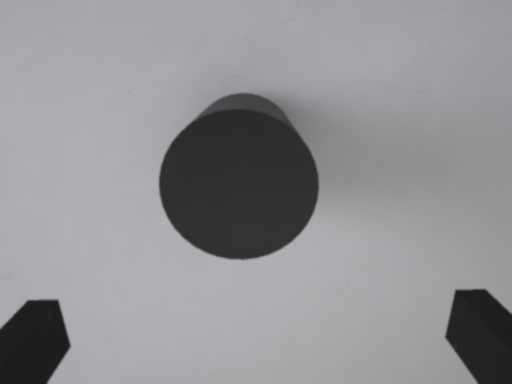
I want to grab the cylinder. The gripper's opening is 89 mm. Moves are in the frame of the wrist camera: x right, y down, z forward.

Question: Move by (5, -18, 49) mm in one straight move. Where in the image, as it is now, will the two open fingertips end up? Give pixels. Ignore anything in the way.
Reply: (153, 222) and (386, 216)

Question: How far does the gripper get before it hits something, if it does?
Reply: All the way

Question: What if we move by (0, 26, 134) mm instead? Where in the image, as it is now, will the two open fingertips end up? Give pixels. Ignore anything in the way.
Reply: (185, 280) and (327, 277)
